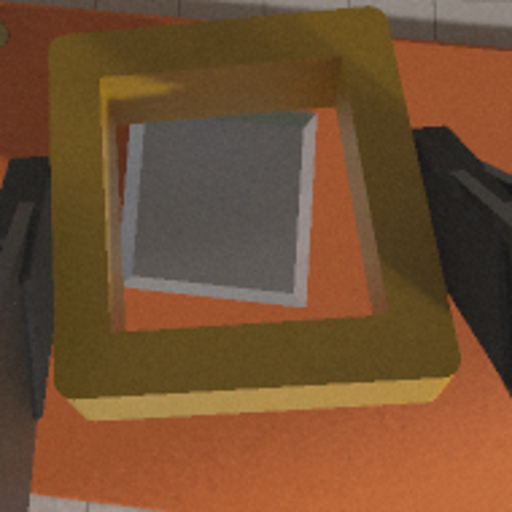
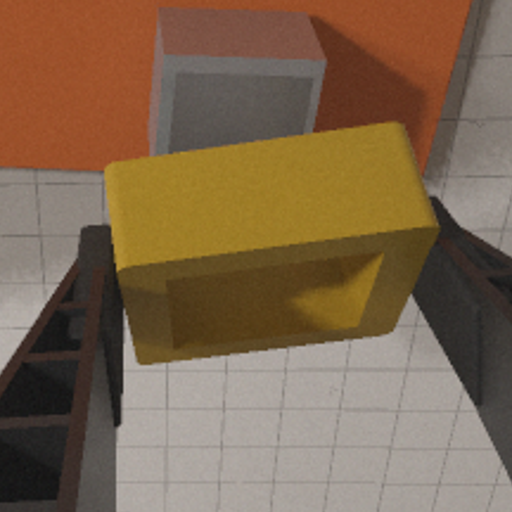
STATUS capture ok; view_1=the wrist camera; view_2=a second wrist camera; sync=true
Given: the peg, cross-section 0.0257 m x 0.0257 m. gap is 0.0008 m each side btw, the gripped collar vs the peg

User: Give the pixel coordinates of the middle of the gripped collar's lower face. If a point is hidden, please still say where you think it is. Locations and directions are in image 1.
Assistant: [236, 227]
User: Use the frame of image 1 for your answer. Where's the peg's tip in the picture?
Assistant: [218, 201]
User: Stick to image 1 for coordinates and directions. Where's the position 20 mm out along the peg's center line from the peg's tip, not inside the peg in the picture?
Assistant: [228, 225]
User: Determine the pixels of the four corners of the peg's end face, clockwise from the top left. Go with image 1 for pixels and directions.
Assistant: [145, 112], [303, 127], [294, 293], [132, 275]
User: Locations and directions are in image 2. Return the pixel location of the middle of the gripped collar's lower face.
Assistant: [247, 208]
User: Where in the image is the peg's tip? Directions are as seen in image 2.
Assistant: [236, 131]
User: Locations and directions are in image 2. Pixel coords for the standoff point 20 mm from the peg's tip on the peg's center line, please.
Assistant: [253, 207]
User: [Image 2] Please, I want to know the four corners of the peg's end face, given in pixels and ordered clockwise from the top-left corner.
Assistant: [176, 72], [314, 77], [293, 187], [165, 182]
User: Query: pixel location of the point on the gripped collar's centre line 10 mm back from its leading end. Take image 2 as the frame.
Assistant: [261, 271]
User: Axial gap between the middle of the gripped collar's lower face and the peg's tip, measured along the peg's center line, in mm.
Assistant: 20 mm
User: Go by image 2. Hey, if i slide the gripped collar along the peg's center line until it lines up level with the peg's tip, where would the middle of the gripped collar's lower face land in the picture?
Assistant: [231, 131]
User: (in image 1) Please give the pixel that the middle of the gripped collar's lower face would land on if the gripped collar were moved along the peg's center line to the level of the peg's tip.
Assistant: [224, 202]
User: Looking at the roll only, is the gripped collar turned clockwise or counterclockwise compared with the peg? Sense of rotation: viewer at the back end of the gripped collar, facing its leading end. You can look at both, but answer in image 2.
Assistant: counterclockwise
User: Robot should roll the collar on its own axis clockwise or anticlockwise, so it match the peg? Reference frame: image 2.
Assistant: clockwise
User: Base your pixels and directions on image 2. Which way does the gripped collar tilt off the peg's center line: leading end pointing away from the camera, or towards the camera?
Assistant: towards
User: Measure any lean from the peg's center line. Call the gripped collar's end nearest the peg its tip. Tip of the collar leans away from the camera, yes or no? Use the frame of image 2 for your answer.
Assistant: No
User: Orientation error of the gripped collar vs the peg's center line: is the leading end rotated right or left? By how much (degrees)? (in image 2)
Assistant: 0 degrees
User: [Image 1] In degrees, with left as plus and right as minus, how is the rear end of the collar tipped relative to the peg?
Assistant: +5°
